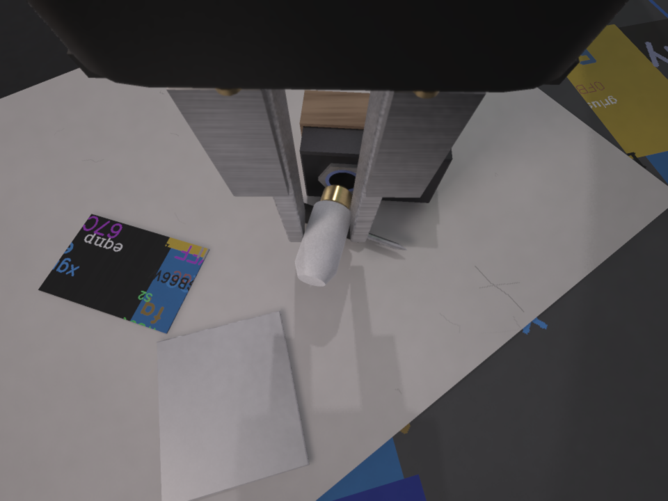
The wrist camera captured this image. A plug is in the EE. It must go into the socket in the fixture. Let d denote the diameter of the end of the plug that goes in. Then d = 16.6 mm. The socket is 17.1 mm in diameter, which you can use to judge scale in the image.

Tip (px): (339, 191)
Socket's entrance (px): (343, 181)
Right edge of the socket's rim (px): (358, 182)
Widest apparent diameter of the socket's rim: 29 px
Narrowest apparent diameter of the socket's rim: 17 px
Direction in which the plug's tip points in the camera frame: [0.26, -0.88, 0.39]
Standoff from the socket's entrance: 10.4 mm
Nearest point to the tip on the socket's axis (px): (342, 196)
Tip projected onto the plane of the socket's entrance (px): (340, 175)
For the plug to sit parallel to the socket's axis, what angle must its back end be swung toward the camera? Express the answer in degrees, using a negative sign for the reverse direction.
-1
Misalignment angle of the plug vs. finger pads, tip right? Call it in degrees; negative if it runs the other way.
+15
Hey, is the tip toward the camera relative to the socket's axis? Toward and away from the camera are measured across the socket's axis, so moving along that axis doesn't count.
Yes
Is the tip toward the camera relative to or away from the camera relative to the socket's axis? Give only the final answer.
Toward
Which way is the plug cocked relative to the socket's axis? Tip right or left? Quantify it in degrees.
Right, 11 deg
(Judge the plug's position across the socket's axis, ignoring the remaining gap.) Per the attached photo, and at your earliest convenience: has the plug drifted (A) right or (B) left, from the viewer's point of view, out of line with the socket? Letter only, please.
B
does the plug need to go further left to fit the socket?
no
